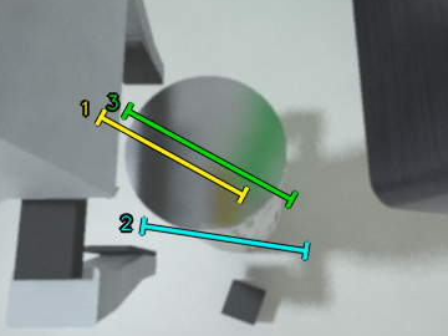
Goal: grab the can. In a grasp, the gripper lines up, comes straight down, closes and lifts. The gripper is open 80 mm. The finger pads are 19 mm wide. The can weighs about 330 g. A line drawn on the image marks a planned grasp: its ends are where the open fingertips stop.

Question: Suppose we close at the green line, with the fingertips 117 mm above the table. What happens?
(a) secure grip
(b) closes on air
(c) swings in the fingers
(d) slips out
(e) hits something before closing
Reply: a
